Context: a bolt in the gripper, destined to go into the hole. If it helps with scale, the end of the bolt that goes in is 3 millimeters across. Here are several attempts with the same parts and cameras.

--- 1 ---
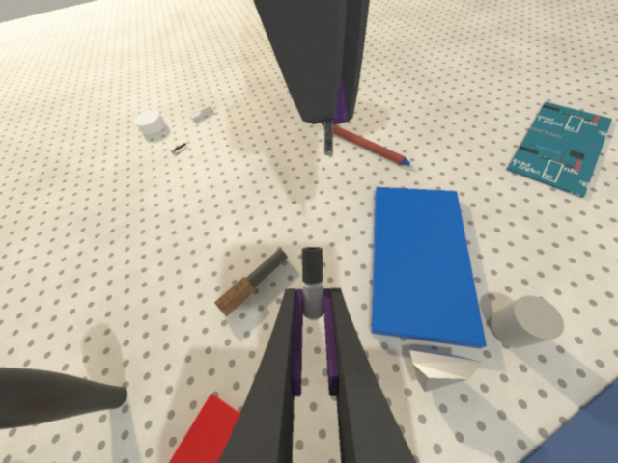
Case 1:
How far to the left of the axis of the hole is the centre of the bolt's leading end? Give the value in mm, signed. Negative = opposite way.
-6
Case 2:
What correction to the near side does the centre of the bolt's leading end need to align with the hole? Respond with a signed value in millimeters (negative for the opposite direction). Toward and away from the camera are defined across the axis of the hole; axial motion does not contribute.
1
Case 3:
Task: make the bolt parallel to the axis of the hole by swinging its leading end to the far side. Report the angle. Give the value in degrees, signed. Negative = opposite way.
14
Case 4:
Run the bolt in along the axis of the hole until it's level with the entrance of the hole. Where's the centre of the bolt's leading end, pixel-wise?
(329, 247)

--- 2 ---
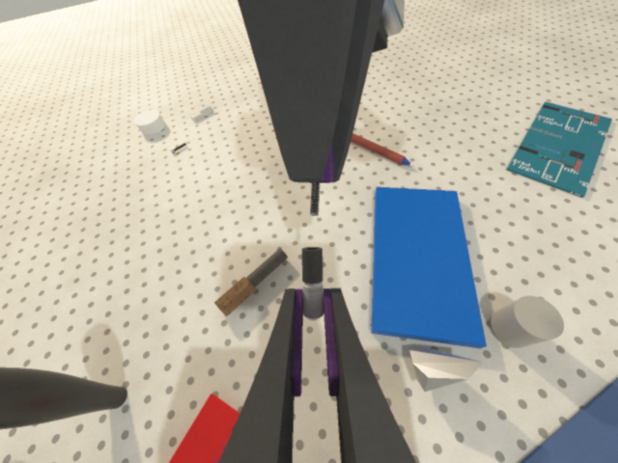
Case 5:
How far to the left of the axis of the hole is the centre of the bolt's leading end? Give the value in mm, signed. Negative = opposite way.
-1
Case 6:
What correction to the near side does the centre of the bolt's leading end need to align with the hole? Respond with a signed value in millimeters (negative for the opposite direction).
-1
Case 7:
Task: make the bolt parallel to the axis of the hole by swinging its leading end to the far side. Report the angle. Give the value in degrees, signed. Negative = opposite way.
15
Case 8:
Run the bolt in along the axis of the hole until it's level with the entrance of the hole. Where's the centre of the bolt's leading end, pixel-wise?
(315, 249)

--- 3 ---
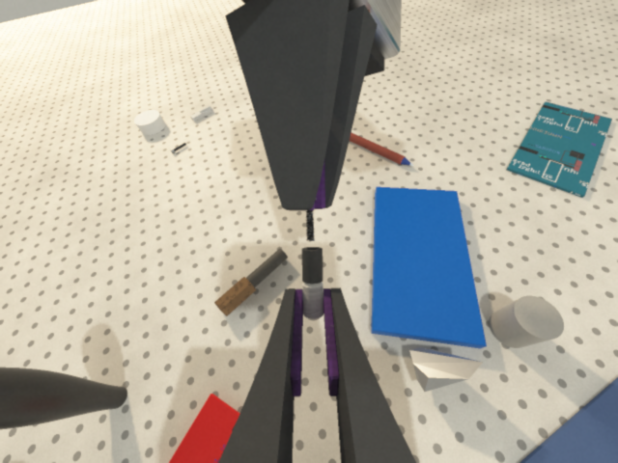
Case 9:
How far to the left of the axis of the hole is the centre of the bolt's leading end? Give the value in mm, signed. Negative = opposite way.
0
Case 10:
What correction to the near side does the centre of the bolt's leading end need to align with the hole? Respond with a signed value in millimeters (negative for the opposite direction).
5
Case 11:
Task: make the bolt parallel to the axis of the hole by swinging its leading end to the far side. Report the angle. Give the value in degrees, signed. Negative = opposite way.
1
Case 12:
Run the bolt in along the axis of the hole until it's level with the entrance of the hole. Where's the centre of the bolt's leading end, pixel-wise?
(310, 245)

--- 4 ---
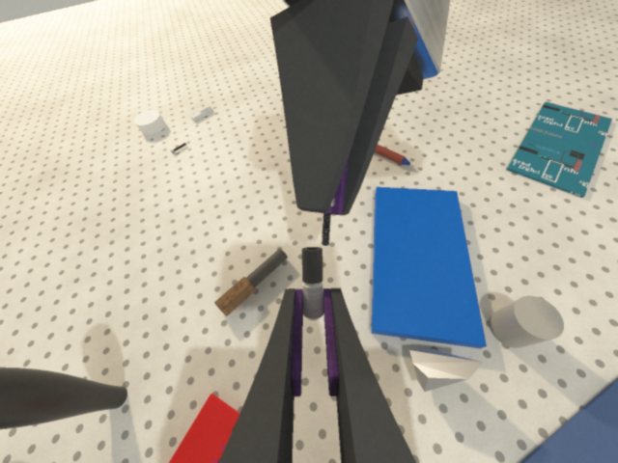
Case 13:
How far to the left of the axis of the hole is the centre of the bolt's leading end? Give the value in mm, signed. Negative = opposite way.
-4
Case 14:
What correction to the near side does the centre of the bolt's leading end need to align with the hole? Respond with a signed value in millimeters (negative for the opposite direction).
5
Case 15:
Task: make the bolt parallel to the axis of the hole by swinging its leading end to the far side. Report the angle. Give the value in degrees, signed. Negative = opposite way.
-9
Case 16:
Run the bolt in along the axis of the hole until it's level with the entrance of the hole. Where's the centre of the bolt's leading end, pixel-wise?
(325, 245)

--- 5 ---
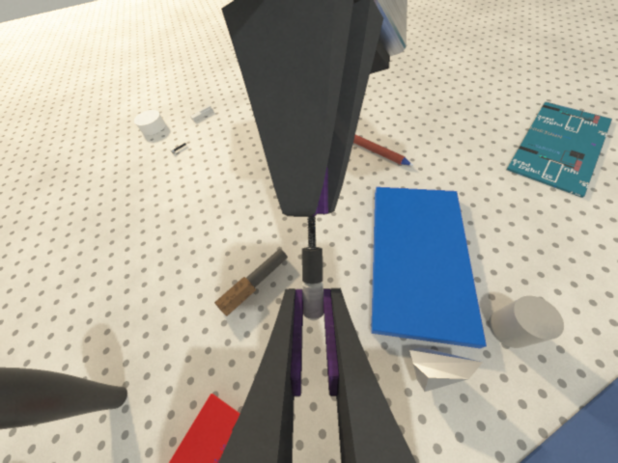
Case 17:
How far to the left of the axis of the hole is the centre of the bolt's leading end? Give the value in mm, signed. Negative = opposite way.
0
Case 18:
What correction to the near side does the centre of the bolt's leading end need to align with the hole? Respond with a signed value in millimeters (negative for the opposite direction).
0
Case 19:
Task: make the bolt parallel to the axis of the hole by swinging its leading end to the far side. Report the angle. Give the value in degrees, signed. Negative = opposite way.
0
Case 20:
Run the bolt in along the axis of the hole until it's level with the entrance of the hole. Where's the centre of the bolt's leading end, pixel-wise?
(312, 248)

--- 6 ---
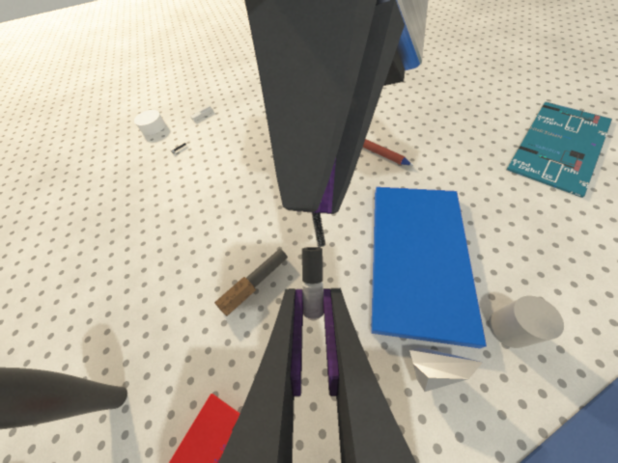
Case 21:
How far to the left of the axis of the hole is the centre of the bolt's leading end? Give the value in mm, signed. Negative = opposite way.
-3
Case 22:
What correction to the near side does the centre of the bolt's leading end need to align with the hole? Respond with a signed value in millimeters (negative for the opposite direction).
-2
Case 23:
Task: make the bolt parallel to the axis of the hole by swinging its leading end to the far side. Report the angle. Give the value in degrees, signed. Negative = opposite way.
-7
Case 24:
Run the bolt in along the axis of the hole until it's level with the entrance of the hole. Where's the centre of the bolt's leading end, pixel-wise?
(321, 249)
